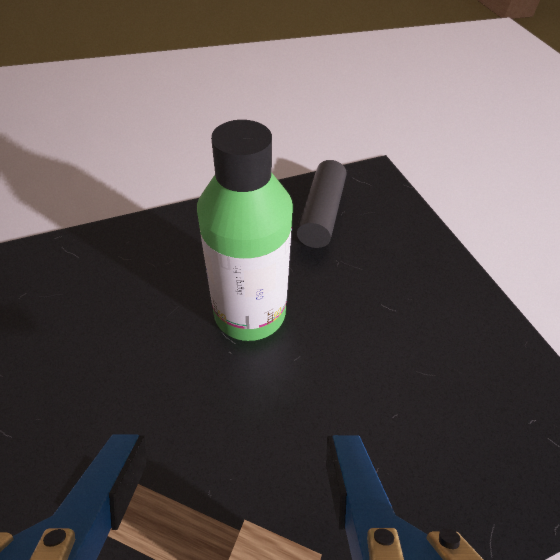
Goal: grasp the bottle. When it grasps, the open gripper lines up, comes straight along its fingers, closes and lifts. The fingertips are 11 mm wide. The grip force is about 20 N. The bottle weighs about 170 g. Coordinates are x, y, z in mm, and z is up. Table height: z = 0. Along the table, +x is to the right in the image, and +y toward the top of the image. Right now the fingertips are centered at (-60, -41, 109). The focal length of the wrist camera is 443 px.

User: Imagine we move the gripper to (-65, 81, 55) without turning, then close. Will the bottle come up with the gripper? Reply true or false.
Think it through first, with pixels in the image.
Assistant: Open fingertips: (194, 269) and (295, 271)
Their height above the table: 55 mm
Way in: clear.
The fingers overlap it by 25 mm from their tips.
Width at the pads: 48 mm
Once gripped, the pads press on it about 15° from head-on.
Weight: about 170 g
Center of mass: (247, 253)
The pads can hold that.
Answer: true

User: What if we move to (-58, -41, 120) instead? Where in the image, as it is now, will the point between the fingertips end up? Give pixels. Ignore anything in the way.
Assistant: (241, 440)

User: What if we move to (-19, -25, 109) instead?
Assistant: (356, 407)

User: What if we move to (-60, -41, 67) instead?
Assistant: (241, 483)

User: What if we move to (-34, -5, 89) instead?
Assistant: (306, 378)

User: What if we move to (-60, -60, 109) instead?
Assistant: (232, 513)

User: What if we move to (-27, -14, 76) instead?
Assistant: (321, 412)

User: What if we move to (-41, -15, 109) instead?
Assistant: (292, 378)
